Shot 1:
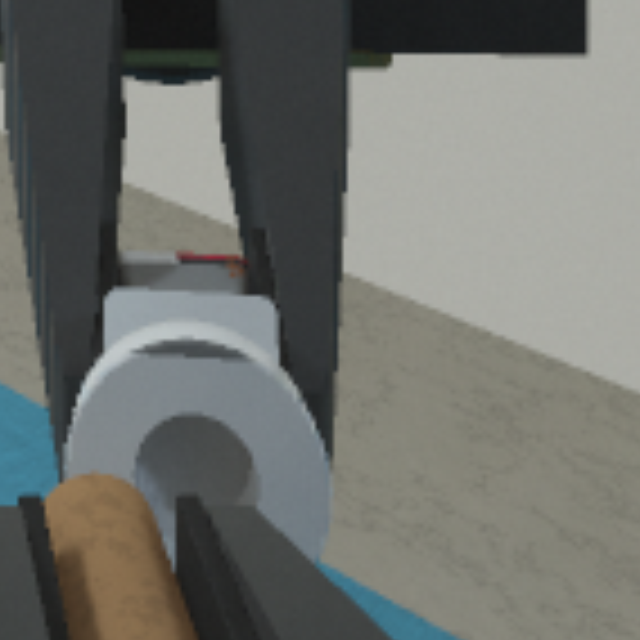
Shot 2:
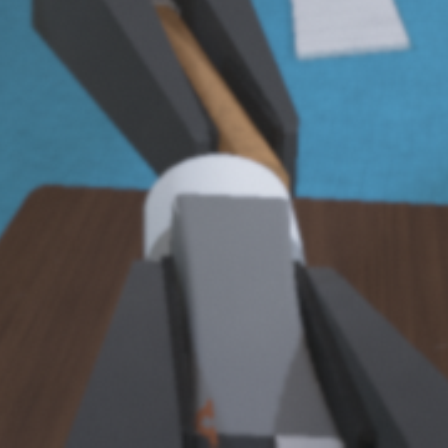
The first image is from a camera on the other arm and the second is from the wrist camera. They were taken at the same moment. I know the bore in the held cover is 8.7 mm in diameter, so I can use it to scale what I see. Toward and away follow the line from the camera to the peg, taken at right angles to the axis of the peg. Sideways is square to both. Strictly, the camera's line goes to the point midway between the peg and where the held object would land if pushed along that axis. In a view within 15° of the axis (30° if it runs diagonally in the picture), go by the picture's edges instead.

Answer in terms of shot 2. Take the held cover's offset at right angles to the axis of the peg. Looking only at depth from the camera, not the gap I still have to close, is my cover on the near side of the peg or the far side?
It's on the near side.
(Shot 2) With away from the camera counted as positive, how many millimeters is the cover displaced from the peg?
-5 mm
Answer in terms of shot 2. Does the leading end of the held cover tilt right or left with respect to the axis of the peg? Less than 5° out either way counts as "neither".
Right
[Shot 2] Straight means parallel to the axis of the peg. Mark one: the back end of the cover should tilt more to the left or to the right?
right
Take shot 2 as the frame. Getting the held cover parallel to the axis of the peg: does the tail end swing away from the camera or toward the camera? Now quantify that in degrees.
6° toward
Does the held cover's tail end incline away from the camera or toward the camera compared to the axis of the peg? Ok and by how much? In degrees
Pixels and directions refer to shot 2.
6° away
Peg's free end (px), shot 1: (95, 535)
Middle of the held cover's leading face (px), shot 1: (195, 480)
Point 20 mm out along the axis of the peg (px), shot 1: (59, 397)
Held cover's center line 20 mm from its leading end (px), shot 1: (189, 412)
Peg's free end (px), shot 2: (260, 189)
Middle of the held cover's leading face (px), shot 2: (217, 210)
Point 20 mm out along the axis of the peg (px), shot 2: (327, 300)
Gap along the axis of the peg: 5 mm
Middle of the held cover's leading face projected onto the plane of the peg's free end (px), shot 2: (206, 187)
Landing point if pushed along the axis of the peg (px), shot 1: (212, 519)
